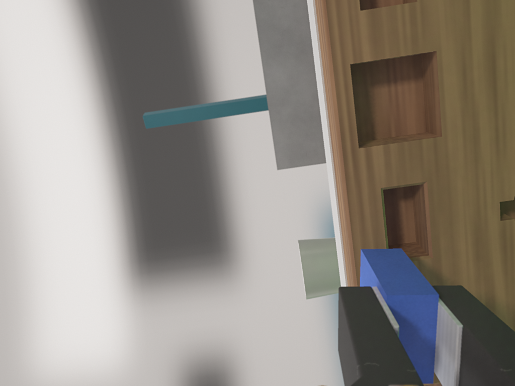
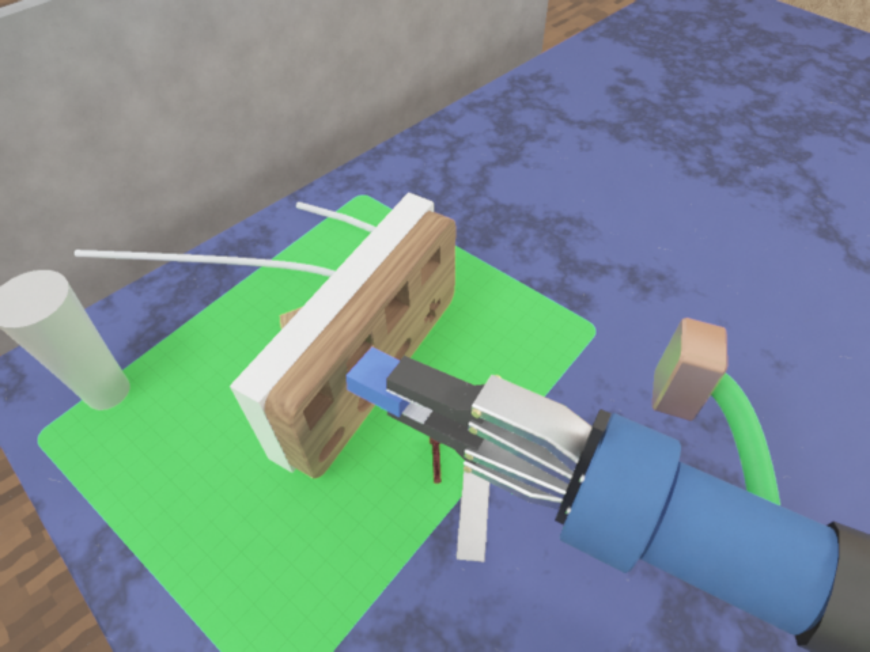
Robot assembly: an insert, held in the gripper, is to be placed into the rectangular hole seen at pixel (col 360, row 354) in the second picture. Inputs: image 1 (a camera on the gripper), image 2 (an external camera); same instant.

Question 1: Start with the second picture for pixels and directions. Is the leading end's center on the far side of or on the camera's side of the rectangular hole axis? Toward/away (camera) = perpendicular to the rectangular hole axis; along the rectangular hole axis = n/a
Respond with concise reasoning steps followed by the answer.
The second picture: leading end at (359,368), rectangular hole at (360,354)
The first picture: leading end at (379,285), rectangular hole at (407,223)
Let g be the gap along the axis, d the offset away from the second picture's camera, and s the offset downward in the second picture
s ≈ 8.2 mm
In the second picture it looks 3.5 mm out along the axis: 0.91 g + 0.4 d = 3.5
In the first picture it looks -21.2 mm across the axis (right is positive): 0.98 d - 0.18 s = -21.2
Solving: g = 12.7 mm, d = -20.1 mm
=> Camera's side
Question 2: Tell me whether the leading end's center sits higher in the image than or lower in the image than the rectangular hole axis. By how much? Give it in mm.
Lower, 8.2 mm
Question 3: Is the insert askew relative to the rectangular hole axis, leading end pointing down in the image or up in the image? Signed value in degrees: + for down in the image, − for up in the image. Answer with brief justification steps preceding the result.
Leading end at (359,368)
10 mm back along its center line: (373,375)
If it were straight, that would be at (373,375)
The difference has a component of 0.0 px up in the image
At about 1.68 px/mm, that's 0.0 / 1.68 = 0.0 mm
Its tail end leans asin(0.0 / 10) = 0° that way
=> 0
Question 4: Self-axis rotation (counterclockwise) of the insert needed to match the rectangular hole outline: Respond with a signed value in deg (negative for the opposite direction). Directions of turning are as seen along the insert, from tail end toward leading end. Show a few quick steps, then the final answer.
Across its leading end, its midline runs from (347,382) to (372,354)
Matched to the rectangular hole, that would run from (347,384) to (372,353)
So it's rolled about 7° clockwise
=> +7
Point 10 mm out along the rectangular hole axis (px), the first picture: (415,232)
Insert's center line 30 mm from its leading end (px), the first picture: (403,328)
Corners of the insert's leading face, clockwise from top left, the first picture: (360,249), (401,248), (398,319), (359,320)
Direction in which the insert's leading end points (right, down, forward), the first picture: [0.02, -0.22, 0.98]
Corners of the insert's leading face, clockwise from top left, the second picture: (372,347), (372,361), (347,390), (346,375)
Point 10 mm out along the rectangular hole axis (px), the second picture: (373,360)
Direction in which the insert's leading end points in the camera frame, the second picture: [-0.86, -0.39, 0.32]
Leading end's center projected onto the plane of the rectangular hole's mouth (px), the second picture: (342,359)
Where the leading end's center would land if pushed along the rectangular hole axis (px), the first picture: (372,271)
